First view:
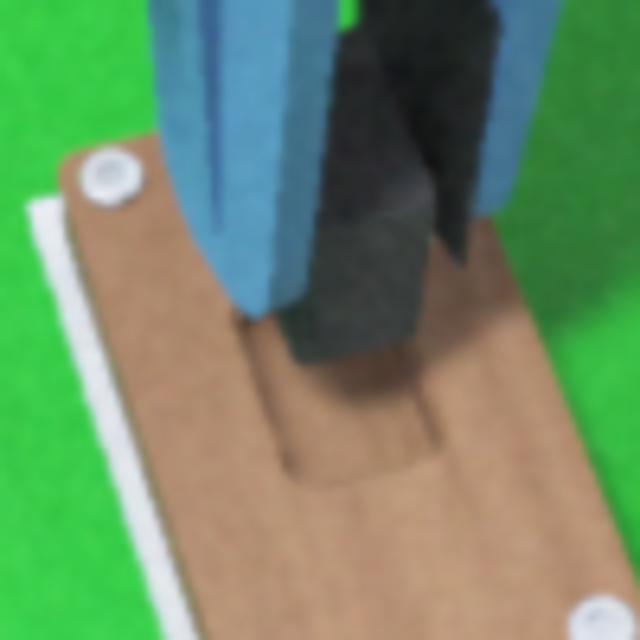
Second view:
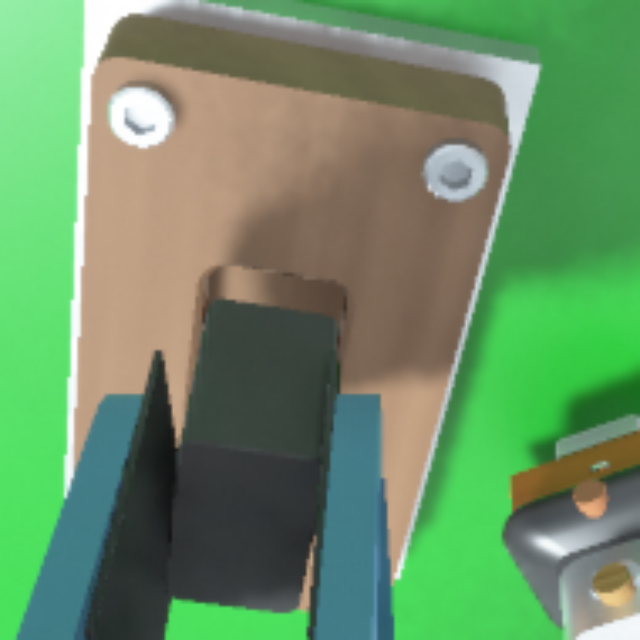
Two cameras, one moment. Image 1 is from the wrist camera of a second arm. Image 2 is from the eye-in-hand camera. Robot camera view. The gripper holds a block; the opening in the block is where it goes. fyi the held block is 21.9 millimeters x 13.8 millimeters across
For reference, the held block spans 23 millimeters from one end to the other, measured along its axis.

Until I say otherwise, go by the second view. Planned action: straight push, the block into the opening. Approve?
No. Shift the block 6 mm away from the camera. Then push it straight in.

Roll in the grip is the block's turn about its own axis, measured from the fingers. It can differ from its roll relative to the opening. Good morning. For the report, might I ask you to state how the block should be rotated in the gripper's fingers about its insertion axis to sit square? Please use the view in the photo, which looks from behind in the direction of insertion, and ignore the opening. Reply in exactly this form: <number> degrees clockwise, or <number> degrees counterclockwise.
11 degrees counterclockwise
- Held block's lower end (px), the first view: (326, 267)
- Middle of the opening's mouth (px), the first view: (338, 373)
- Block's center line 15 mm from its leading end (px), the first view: (332, 178)
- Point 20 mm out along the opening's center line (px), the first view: (346, 262)
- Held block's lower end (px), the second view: (262, 385)
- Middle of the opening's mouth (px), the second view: (266, 361)
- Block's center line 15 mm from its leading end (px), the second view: (249, 478)
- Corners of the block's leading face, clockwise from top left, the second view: (209, 294), (340, 315), (311, 466), (191, 449)
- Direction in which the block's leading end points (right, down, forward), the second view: [0.00, -0.64, 0.77]
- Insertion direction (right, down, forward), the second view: [0.00, -0.63, 0.77]
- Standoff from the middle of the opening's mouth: 11 mm
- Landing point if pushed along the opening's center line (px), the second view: (271, 324)
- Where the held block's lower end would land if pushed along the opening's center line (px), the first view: (322, 330)

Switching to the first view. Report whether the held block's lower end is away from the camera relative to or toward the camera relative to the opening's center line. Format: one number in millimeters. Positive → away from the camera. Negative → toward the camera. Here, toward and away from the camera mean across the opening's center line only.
5

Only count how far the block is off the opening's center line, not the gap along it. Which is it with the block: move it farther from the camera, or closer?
Move it closer to the camera, 5 mm.

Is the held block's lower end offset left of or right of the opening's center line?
Left

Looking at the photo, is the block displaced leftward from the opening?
Yes
